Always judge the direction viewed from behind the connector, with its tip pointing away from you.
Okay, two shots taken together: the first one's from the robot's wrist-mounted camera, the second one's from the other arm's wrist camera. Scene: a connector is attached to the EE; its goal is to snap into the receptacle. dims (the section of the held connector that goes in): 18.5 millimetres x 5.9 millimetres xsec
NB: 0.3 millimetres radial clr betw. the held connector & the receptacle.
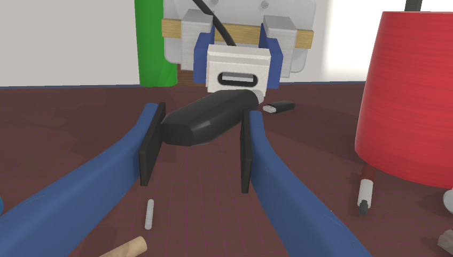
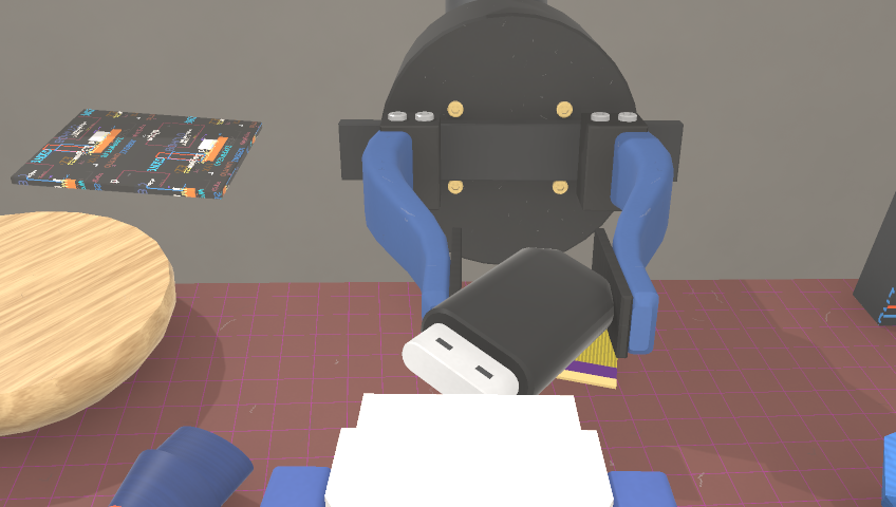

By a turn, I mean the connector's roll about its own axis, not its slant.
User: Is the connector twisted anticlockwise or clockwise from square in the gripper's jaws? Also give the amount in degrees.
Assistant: 18.2 deg anticlockwise
